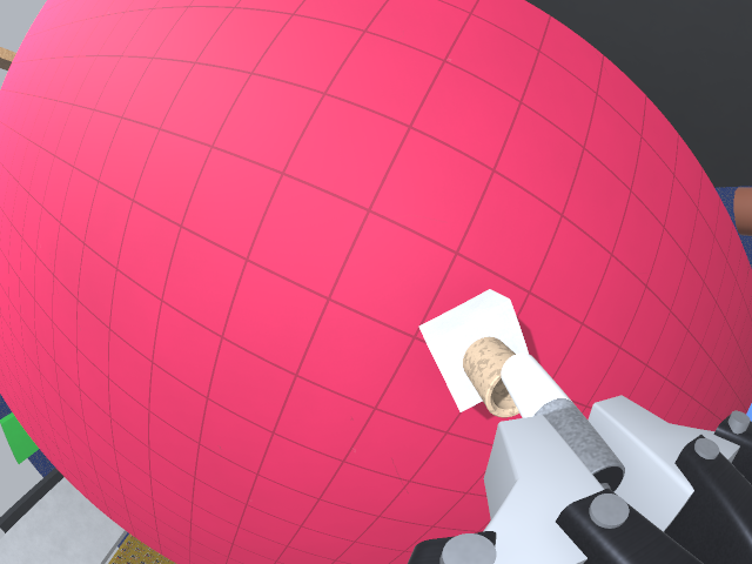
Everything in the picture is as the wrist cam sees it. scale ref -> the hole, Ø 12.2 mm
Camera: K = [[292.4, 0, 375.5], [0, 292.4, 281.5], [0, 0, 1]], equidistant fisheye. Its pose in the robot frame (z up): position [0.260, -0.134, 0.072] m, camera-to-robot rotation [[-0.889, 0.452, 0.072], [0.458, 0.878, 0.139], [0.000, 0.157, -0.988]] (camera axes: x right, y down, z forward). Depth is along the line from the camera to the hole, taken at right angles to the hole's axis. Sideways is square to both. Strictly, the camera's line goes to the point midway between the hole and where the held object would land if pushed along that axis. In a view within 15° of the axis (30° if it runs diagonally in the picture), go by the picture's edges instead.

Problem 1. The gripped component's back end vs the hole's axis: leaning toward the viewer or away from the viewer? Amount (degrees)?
toward, 6°
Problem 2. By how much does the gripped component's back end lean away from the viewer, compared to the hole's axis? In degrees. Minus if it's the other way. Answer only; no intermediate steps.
-6
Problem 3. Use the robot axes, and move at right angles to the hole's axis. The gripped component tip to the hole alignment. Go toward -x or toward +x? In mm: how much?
+x, 3.2 mm
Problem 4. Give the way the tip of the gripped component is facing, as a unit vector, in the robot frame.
[-0.12, 0.06, -0.99]
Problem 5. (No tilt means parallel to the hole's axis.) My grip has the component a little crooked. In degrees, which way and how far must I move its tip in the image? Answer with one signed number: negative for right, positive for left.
5°
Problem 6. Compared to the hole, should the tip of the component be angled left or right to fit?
Left.
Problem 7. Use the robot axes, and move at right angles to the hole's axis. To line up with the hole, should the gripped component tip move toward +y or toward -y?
+y
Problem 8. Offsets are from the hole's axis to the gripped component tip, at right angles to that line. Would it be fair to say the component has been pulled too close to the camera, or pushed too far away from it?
pulled
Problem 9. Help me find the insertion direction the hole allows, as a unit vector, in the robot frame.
[0.00, 0.00, -1.00]
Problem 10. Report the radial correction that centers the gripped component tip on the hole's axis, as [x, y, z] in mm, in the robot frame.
[3.2, 6.9, 0.0]
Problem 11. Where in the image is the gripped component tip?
(518, 370)
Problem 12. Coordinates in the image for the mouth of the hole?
(514, 393)
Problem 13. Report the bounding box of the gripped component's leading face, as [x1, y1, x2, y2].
[501, 353, 535, 386]
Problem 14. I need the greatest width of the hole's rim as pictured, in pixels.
43 px
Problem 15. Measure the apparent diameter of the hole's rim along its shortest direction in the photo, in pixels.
31 px
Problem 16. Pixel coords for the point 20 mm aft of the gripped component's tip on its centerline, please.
(546, 410)
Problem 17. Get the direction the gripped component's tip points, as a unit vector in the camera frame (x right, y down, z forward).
[0.13, -0.15, 0.98]
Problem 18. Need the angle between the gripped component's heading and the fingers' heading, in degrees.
8°
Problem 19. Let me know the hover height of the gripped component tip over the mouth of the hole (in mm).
0.8 mm
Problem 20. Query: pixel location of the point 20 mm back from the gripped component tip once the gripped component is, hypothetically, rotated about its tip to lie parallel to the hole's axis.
(556, 409)
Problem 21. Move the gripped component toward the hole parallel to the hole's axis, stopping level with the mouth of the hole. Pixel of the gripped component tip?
(517, 369)
